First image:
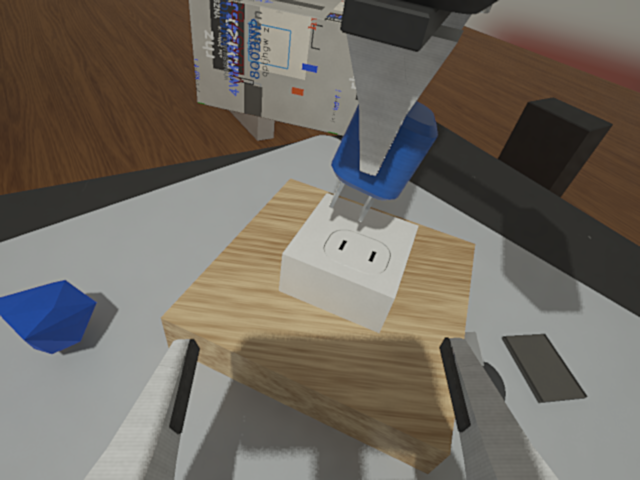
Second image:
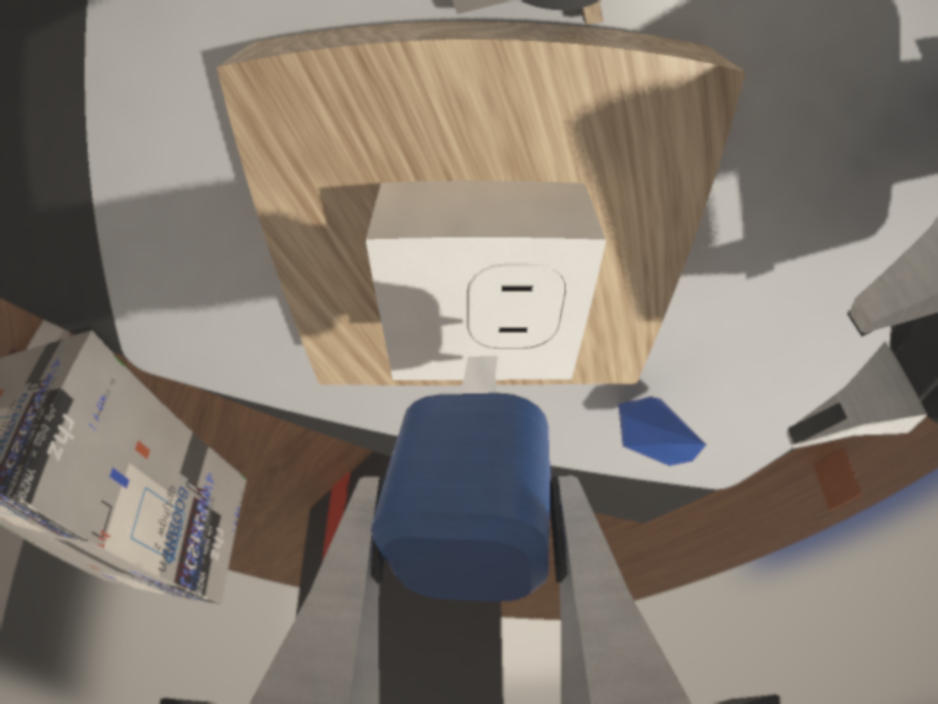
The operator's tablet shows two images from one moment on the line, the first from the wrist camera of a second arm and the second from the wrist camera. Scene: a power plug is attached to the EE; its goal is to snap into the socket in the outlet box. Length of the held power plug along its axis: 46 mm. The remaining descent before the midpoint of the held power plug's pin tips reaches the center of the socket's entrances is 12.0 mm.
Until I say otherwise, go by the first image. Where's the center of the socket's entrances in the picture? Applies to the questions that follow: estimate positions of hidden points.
(357, 250)
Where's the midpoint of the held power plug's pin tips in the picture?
(346, 211)
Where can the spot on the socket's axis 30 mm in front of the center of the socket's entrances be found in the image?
(375, 189)
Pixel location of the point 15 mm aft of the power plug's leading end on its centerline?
(362, 180)
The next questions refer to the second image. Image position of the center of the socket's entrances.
(515, 310)
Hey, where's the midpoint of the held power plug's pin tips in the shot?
(486, 380)
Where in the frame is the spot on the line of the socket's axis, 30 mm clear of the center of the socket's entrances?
(526, 428)
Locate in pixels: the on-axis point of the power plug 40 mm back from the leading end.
(464, 543)
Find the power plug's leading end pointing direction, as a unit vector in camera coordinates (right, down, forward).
[0.11, -0.61, 0.78]
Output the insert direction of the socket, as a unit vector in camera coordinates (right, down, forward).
[-0.01, -0.76, 0.64]
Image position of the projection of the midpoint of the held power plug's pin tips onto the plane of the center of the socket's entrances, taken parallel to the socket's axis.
(485, 339)
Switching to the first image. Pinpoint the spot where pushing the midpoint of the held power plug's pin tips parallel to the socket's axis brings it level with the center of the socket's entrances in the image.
(340, 233)
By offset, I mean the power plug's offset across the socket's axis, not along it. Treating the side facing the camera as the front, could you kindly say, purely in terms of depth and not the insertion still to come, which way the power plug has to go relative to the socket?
Toward the front
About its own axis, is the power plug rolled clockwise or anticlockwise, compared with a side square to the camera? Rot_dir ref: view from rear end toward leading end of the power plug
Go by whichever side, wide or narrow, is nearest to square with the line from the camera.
anticlockwise
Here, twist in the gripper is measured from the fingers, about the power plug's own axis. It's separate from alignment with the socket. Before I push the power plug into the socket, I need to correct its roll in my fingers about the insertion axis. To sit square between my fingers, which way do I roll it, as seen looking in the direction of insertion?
Clockwise
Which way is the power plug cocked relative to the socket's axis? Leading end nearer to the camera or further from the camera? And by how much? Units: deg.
nearer, 5.1°
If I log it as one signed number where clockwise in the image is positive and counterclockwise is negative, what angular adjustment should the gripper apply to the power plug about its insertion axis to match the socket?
8.8°
